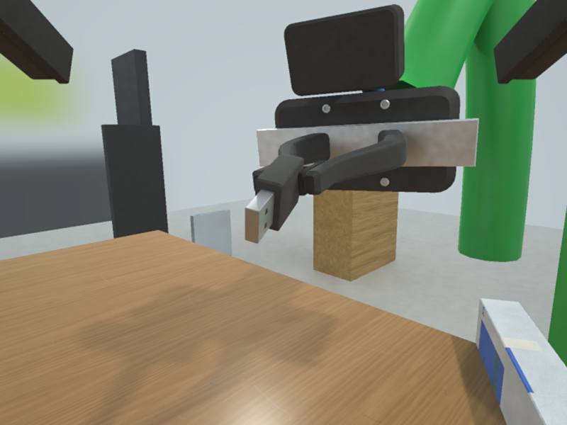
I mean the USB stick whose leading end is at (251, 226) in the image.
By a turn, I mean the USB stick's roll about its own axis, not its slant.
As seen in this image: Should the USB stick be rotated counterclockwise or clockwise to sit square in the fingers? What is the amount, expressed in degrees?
Counterclockwise, 15°
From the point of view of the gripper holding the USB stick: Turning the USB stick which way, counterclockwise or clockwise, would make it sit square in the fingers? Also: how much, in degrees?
Clockwise, 15°
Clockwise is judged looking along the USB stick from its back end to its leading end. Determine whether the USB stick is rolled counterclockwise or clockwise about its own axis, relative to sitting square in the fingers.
Counterclockwise
